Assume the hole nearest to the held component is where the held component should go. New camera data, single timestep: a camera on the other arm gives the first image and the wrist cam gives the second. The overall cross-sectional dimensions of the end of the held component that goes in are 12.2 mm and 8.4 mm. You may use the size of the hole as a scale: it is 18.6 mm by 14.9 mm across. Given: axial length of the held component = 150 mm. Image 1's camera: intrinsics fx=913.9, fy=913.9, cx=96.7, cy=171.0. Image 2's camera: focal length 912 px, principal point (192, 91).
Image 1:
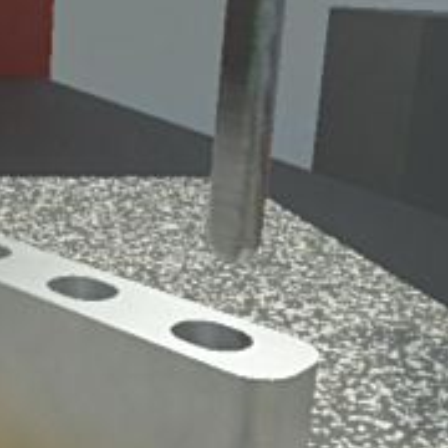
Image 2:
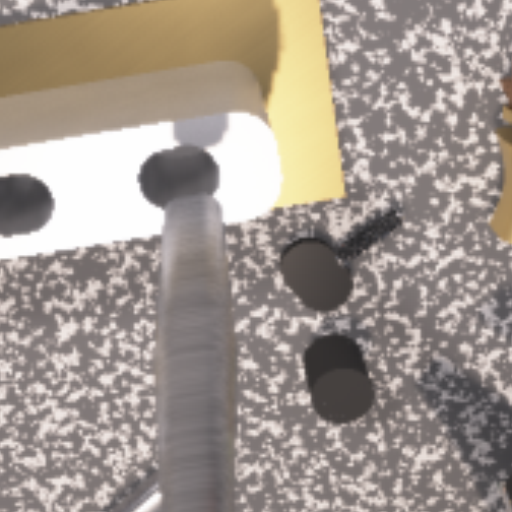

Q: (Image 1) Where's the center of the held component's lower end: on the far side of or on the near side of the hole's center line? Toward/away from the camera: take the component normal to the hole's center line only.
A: Near side
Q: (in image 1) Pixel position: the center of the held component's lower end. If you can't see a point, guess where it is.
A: (231, 258)
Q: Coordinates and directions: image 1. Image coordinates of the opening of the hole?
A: (211, 335)
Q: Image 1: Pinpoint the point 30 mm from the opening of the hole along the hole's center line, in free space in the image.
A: (223, 199)
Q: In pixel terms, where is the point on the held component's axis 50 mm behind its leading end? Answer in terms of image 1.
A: (254, 16)
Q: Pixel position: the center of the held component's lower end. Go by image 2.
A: (193, 206)
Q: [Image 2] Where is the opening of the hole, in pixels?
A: (179, 178)
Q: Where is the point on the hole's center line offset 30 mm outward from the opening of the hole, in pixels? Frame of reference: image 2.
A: (178, 235)
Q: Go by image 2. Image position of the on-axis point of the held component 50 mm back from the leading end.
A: (195, 338)
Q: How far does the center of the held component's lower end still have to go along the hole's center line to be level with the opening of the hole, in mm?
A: 18 mm
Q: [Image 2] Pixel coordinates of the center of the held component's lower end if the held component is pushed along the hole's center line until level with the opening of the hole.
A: (192, 175)
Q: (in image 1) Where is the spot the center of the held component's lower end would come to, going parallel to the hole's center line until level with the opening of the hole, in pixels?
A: (223, 339)
